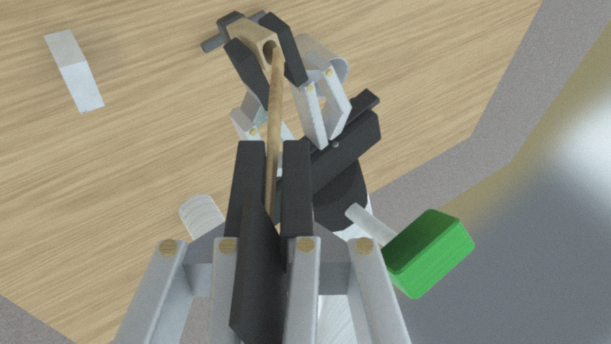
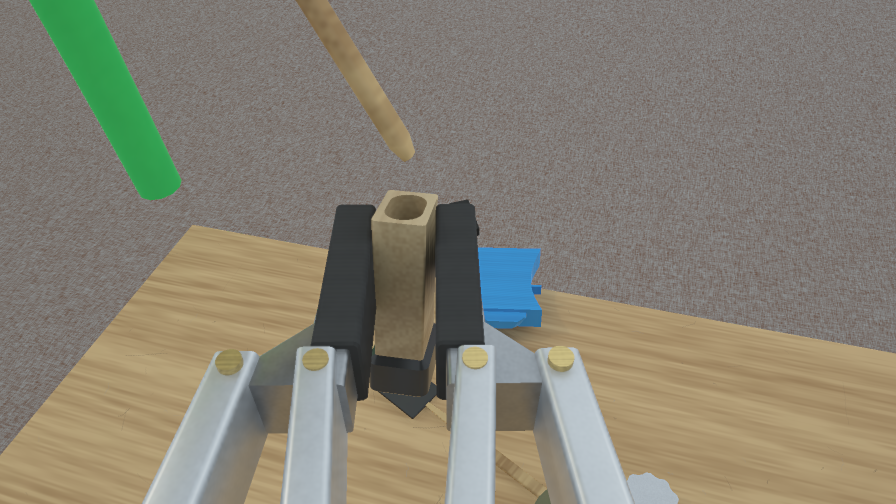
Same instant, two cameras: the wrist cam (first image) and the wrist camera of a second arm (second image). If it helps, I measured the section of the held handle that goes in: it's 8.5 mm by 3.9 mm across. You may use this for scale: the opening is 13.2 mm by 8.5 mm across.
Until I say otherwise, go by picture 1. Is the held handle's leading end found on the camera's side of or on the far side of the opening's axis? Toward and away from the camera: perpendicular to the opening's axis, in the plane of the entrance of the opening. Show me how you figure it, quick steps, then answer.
Picture 1: leading end at (278,51), opening at (271,52)
Picture 2: leading end at (409,156), opening at (406,206)
Let g be the gap along the axis, d the offset away from picture 1's camera, and s the offset downward in picture 1
s ≈ -2.4 mm
In picture 1 it looks 2.9 mm out along the axis: 0.55 g + 0.84 d + 0.01 s = 2.9
In picture 2 it looks 11.0 mm out along the axis: 0.9 g - 0.38 d - 0.19 s = 11.0
Solving: g = 10.3 mm, d = -3.3 mm
Answer: Camera's side
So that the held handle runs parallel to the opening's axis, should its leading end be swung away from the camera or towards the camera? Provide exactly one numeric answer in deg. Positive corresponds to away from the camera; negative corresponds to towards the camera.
-22
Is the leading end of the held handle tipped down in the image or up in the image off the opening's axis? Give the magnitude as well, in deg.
25° up
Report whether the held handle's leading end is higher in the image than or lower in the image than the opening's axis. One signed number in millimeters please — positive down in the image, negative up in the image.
-2.4
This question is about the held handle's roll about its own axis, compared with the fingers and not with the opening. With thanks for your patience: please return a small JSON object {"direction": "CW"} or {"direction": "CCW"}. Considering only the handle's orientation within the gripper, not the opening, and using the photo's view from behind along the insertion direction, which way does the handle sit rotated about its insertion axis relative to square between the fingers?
{"direction": "CCW"}
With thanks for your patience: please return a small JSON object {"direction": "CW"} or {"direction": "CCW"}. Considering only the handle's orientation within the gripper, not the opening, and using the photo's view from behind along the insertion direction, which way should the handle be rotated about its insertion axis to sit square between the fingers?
{"direction": "CW"}
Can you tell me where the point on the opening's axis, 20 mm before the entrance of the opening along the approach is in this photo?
(292,64)
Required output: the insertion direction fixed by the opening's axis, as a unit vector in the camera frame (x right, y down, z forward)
[-0.54, -0.47, 0.69]
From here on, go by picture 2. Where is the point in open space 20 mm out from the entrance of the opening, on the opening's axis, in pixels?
(406,118)
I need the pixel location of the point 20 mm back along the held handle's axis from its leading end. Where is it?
(358,75)
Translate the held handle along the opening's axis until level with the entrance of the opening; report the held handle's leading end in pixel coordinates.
(409,199)
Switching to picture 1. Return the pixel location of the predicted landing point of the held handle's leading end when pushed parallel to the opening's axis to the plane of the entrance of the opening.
(268,45)
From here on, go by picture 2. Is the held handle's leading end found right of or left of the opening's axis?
Right
